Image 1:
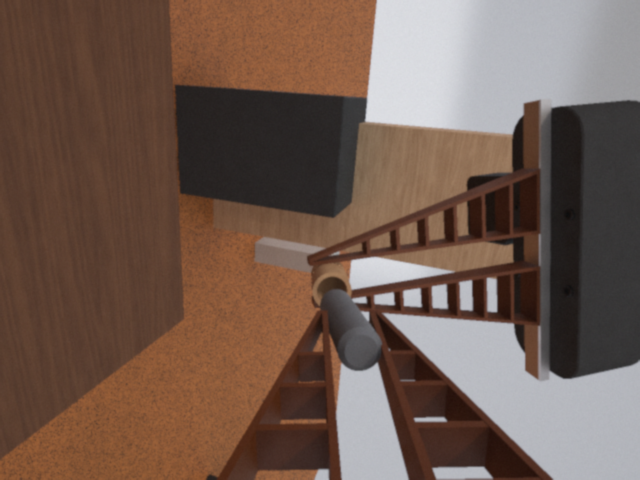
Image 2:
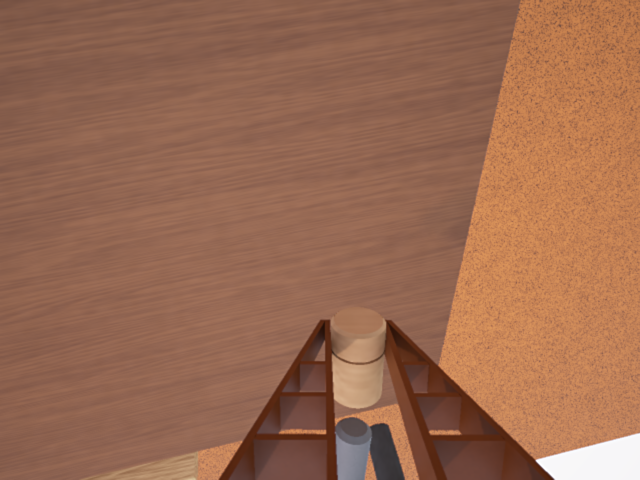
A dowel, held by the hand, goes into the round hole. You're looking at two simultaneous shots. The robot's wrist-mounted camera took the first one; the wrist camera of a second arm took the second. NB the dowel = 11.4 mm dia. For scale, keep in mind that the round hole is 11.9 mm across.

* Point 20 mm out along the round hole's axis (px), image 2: [353, 439]
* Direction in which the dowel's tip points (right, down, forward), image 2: [0.09, -0.95, -0.31]
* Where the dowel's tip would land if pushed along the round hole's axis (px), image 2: [355, 389]
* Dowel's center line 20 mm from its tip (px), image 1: [344, 320]
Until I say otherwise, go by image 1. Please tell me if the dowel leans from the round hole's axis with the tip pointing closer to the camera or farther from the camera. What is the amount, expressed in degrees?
4.5 deg farther
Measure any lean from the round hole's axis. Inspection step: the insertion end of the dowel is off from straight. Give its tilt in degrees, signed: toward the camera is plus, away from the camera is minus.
-4.5°
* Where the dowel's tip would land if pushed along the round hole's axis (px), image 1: [332, 291]
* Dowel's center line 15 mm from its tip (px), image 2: [348, 464]
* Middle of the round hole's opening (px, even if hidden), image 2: [355, 389]
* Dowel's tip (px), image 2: [354, 426]
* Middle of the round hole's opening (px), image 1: [332, 291]
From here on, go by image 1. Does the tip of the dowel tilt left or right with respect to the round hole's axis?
Left
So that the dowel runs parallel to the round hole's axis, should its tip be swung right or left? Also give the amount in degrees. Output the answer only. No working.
4.1 deg right
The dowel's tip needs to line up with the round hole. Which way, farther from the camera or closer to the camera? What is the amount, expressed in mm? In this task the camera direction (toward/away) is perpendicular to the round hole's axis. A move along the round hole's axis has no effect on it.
0.0 mm
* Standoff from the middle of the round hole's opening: 14.6 mm
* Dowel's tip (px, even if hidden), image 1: [335, 304]
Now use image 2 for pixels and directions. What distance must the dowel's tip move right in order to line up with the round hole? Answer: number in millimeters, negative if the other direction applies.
0.0
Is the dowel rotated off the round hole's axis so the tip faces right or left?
Right
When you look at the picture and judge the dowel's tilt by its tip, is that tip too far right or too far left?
The tip is too far right.
